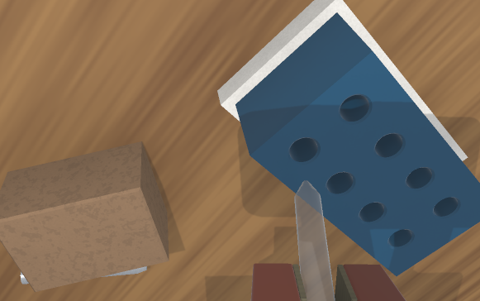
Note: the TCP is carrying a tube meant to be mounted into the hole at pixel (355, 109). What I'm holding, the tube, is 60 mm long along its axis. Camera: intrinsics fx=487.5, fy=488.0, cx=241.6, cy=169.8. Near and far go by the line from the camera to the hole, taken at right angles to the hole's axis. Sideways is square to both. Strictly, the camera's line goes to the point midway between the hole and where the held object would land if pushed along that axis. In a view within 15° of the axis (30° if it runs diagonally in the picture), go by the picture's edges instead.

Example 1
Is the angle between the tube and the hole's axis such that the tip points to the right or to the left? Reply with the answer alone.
Right

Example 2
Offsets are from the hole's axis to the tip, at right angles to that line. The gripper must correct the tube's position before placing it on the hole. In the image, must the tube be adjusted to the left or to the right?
To the right

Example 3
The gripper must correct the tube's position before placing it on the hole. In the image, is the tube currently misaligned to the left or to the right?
To the left

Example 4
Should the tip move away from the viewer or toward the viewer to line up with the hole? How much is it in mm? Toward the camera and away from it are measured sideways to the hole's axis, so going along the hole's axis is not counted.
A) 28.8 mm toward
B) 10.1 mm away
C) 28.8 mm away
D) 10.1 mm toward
D

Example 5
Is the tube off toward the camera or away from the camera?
away from the camera
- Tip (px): [305, 182]
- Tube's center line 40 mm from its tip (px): [316, 285]
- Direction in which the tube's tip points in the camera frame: [0.03, -0.64, 0.77]
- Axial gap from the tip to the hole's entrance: 8.7 mm
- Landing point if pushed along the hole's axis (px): [299, 167]
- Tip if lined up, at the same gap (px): [364, 123]
